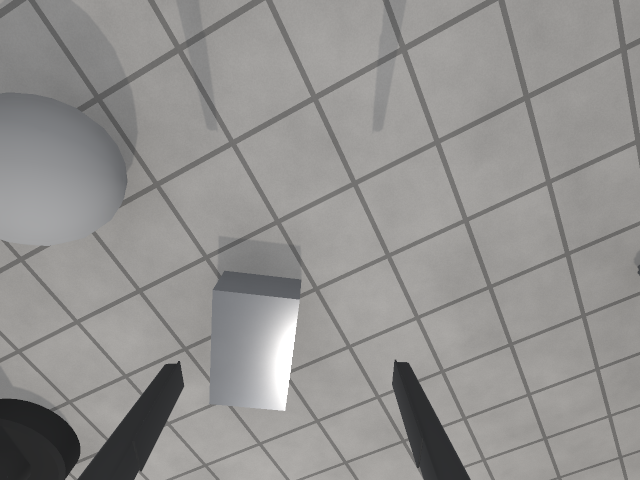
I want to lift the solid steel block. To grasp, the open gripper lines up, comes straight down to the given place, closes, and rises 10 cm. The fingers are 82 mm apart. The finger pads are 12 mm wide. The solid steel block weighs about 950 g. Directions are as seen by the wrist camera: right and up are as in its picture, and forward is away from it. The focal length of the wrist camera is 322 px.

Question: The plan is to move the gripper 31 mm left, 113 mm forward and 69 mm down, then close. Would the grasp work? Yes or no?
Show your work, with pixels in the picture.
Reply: Open fingertips: (206, 403) and (317, 402)
Their height above the table: 12 mm
Way in: clear.
Between the pads: nothing. They close 3 mm to the side of it.
Answer: No
